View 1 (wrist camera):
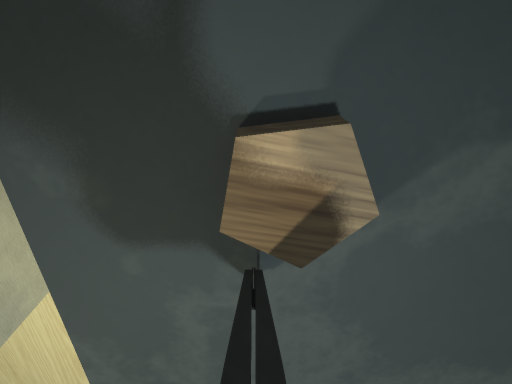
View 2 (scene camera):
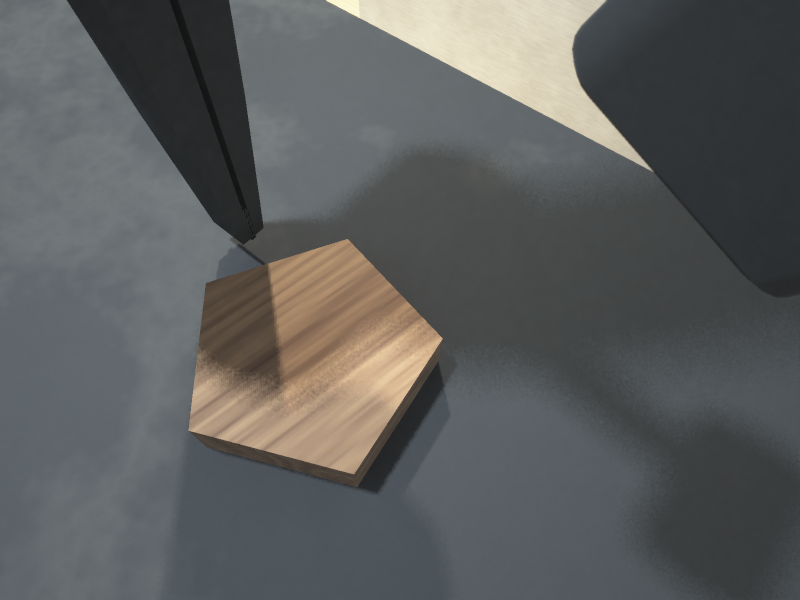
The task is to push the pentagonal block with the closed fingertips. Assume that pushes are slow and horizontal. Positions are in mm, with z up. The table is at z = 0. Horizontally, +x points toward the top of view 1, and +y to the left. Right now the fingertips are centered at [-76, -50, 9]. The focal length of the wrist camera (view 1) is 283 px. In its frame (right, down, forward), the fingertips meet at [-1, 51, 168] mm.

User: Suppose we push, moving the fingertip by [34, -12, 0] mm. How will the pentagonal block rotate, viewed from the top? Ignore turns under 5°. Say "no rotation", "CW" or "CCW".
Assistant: no rotation

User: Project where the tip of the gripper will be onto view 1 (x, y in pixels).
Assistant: [275, 229]

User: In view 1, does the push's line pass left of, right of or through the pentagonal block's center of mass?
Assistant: Through it
